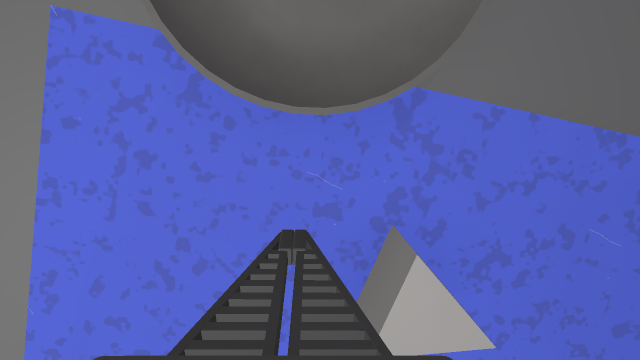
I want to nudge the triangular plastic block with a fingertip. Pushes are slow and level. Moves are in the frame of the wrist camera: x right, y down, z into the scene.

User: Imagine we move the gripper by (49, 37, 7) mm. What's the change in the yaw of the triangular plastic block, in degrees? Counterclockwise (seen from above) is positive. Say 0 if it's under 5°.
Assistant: 50

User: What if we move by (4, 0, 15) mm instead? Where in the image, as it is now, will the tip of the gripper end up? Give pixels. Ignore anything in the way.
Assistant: (304, 232)
